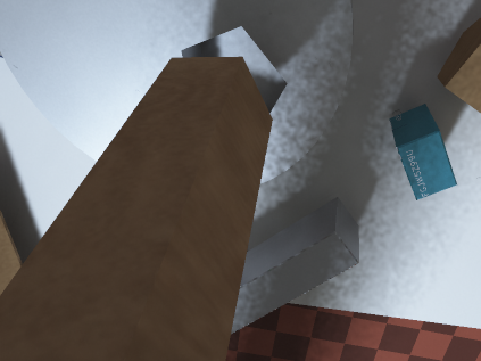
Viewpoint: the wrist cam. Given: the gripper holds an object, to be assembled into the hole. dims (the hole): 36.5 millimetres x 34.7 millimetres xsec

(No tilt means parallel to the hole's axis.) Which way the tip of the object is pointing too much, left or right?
It points too much to the left.

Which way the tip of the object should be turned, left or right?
It should be turned to the right.

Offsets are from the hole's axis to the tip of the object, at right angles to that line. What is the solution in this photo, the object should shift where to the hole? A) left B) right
A

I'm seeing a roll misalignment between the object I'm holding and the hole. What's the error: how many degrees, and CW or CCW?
19° CW

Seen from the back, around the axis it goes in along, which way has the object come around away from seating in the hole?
Clockwise

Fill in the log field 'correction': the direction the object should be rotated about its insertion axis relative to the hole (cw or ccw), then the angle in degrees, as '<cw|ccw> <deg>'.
ccw 19

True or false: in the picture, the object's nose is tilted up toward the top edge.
True

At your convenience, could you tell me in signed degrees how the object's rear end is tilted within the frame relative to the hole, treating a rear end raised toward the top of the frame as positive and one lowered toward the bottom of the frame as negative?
-10°
